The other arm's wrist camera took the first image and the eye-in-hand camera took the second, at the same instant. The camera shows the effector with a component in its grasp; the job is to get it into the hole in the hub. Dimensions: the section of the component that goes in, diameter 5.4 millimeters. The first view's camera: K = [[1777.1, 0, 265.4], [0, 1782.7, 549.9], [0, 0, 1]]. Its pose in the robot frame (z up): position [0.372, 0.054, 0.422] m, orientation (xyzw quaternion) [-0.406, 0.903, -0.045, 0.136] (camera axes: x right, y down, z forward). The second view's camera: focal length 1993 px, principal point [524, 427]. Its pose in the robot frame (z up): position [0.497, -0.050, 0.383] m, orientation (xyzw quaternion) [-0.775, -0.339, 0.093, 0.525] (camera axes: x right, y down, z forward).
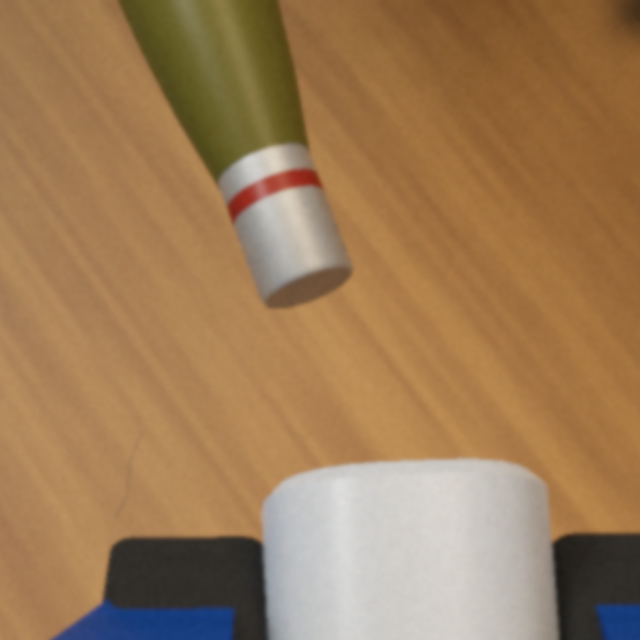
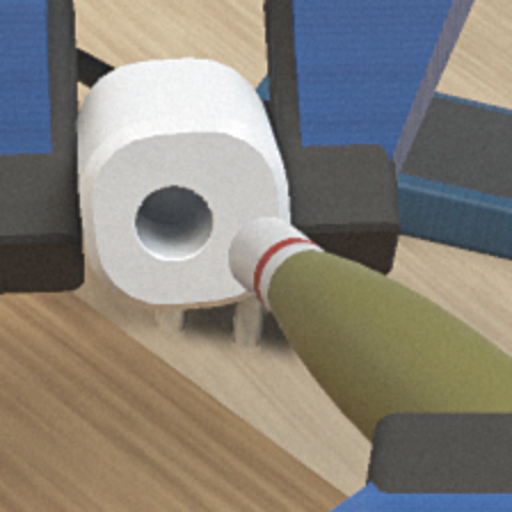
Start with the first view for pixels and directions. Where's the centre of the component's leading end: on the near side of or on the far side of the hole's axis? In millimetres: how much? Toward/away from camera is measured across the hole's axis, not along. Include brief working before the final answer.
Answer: The first view: leading end at [308, 288], hole at [419, 488]
The second view: leading end at [262, 252], hole at [174, 223]
Let g be the gap along the axis, d the offset away from the first view's camera, and s the offset to the right in the first view
s ≈ -5.4 mm
In the first view it looks 11.4 mm out along the axis: 0.98 g - 0.2 d - 0.01 s = 11.4
In the second view it looks 2.9 mm out along the axis: 0.35 g + 0.92 d - 0.14 s = 2.9
Solving: g = 11.2 mm, d = -1.9 mm
Answer: near side, 1.9 mm

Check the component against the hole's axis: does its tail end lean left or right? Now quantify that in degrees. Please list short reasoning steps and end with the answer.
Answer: Leading end at [308, 288]
10 mm back along its center line: [247, 127]
If it were straight, that would be at [300, 117]
The difference has a component of 52.5 px left
At about 17.79 px/mm, that's 52.5 / 17.79 = 3.0 mm
Its tail end leans asin(3.0 / 10) = 17° that way, so its leading end points right
Answer: left, 17°
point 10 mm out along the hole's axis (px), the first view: [408, 312]
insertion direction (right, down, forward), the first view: [0.05, 0.98, -0.17]
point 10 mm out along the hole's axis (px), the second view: [183, 273]
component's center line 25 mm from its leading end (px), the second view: [426, 389]
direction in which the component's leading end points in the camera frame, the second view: [-0.49, -0.40, 0.77]
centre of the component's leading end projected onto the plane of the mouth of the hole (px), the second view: [247, 198]
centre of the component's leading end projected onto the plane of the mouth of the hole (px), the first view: [319, 486]

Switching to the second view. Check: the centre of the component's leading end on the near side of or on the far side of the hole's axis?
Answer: near side
